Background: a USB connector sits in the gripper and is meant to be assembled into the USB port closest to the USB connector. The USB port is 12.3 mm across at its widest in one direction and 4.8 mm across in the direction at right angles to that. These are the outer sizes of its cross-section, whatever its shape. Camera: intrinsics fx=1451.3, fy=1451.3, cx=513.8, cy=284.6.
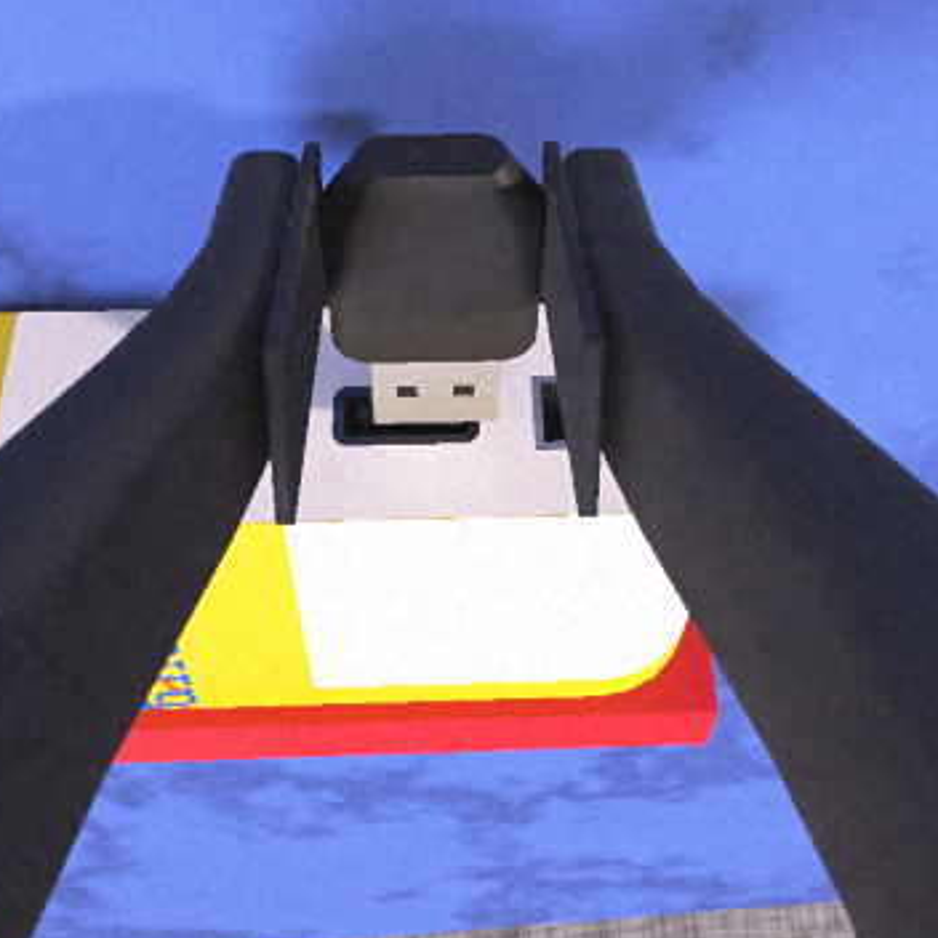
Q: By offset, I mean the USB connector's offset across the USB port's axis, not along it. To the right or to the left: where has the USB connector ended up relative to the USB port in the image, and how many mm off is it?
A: To the right, 2.9 mm

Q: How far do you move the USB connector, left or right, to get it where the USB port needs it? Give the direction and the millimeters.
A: 2.9 mm left

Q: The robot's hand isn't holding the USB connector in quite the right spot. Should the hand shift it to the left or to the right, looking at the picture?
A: It should shift it to the left.
